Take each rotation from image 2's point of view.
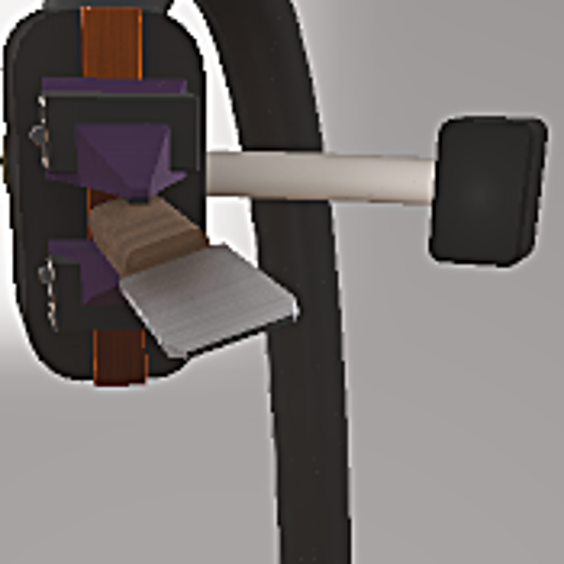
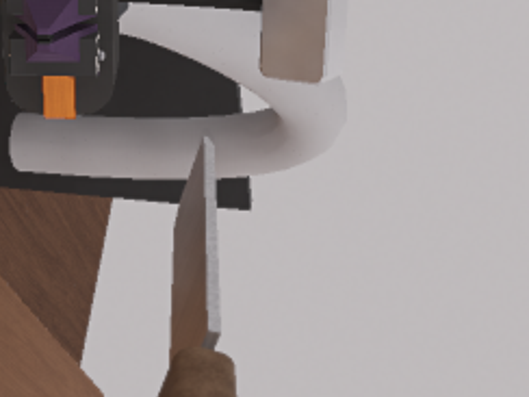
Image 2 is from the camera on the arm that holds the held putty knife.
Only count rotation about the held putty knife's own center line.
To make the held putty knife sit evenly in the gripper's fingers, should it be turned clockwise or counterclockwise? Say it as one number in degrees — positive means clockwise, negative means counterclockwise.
-18
